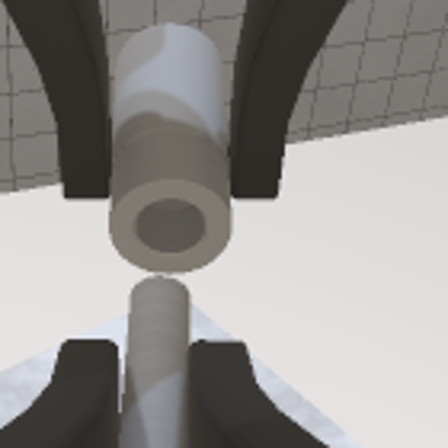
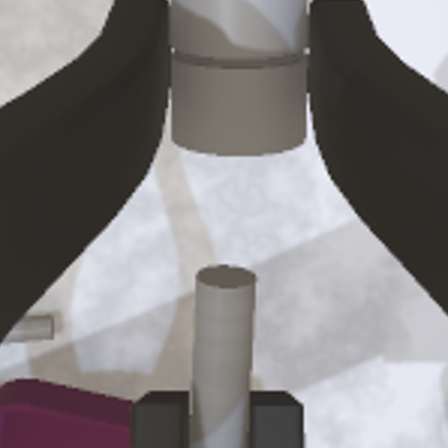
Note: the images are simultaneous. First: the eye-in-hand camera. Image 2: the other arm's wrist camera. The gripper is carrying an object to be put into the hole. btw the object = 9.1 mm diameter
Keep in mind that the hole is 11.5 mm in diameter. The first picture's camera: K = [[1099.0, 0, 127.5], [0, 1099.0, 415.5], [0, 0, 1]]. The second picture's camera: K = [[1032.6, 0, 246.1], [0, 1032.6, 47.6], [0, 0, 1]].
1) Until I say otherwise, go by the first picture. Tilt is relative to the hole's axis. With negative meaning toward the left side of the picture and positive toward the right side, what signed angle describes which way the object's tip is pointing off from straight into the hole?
+2°
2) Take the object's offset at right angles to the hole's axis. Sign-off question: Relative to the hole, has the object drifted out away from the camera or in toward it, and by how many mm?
In toward the camera, 4.1 mm
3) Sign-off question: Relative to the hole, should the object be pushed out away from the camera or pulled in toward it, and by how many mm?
Out away from the camera, 4.1 mm
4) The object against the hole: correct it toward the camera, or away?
away
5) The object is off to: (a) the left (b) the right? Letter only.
a
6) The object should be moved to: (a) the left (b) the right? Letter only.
b
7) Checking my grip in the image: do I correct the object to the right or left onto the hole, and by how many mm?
Right, 1.6 mm
